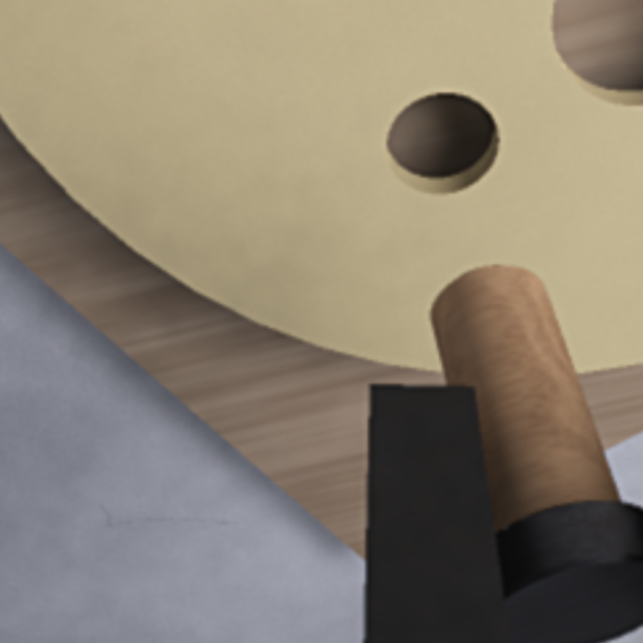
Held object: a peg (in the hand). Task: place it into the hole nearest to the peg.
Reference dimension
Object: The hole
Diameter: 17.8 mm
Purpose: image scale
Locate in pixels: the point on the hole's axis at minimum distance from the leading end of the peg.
[483, 320]
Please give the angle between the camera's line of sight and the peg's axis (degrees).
50
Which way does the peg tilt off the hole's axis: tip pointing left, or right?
Left
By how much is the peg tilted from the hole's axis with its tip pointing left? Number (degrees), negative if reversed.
+3
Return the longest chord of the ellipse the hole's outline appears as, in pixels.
114
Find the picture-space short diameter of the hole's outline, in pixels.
100
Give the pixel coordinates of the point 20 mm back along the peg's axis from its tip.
[527, 433]
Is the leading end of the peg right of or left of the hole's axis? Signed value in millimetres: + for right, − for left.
+0.9
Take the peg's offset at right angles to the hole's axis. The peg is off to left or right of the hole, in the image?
Right
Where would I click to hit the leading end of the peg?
[485, 296]
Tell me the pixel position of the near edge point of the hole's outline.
[430, 94]
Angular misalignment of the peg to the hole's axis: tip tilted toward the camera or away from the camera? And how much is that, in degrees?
13 degrees toward
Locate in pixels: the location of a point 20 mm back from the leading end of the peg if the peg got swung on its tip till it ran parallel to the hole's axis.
[512, 409]
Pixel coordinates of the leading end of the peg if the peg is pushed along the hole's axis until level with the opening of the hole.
[443, 124]
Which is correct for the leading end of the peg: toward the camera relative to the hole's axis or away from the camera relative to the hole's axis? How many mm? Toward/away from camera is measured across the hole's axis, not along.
3.5 mm toward
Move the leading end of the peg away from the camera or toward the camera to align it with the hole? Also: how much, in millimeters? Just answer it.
3.5 mm away
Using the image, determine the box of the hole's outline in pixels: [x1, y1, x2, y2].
[386, 92, 499, 194]
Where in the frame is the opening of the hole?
[443, 145]
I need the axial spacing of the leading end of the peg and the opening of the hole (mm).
44.8
